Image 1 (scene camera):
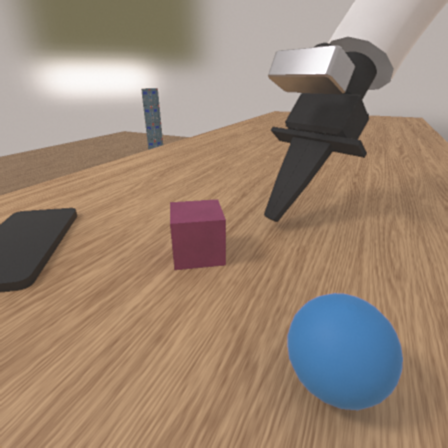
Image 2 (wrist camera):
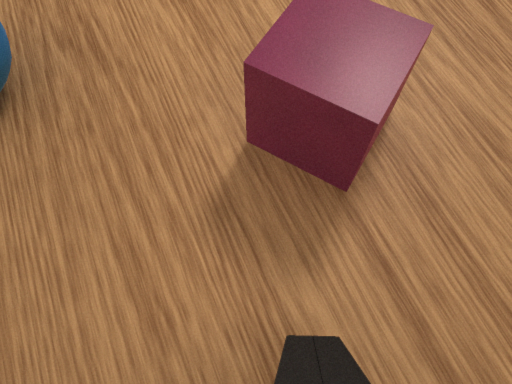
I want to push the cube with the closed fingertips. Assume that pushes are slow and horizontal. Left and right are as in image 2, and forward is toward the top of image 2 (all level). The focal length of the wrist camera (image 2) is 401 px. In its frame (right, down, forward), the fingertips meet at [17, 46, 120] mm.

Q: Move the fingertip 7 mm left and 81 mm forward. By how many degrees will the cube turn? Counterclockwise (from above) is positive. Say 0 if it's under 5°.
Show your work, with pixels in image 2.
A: The push goes from [311, 345] to [281, 121].
In image 2, it goes mostly up.
The center of mass is at [329, 90]. Projected to the push's height, it's at [325, 106].
The push's line passes left of the center of mass.
Pushing up, left of the center of mass, turns it clockwise.
Answer: -17
